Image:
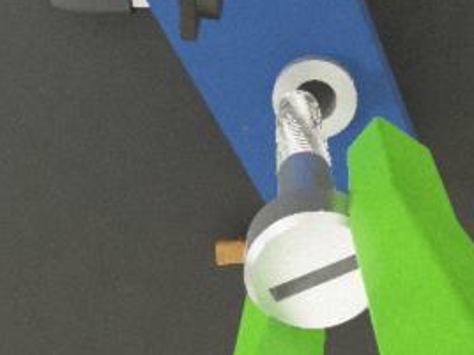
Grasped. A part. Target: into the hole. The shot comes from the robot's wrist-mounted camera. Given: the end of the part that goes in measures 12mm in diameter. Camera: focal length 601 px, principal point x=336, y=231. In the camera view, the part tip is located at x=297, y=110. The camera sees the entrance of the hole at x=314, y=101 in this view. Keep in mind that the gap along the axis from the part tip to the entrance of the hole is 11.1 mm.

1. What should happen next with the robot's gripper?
Swing the part's back end 3° to the left and 5° further from the camera, pivoting on its leading end. Move the part 0.5 cm to the right and 0.2 cm further from the camera. Then push it straight in.
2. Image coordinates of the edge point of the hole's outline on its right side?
x=337, y=102
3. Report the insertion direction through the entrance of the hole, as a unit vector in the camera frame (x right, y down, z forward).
[-0.03, -0.58, 0.81]
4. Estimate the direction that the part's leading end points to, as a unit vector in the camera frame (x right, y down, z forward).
[-0.09, -0.51, 0.85]
